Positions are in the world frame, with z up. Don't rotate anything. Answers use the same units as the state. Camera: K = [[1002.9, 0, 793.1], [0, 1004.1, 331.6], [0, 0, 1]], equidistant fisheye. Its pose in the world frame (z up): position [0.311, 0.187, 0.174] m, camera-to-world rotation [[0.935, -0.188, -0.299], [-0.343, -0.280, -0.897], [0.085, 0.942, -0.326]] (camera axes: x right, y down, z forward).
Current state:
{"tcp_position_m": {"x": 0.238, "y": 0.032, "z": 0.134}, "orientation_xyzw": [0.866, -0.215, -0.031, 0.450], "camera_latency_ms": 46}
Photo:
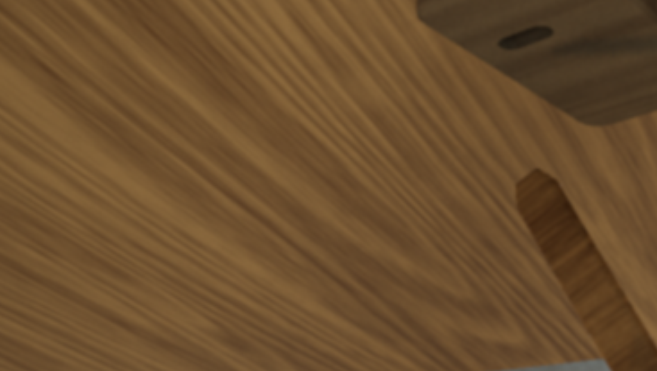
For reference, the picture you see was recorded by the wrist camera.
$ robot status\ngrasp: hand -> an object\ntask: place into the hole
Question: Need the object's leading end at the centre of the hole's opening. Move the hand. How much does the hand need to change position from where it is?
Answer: {"x": 0.002, "y": 0.005, "z": -0.028}
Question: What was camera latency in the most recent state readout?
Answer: 46 ms
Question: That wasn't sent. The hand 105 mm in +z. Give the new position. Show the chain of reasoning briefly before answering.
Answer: Now at {"x": 0.238, "y": 0.032, "z": 0.134}
Move by {"x": 0.000, "y": 0.000, "z": 0.105}
x: 0.238 + 0.000 = 0.238
y: 0.032 + 0.000 = 0.032
z: 0.134 + 0.105 = 0.239
So: {"x": 0.238, "y": 0.032, "z": 0.239}
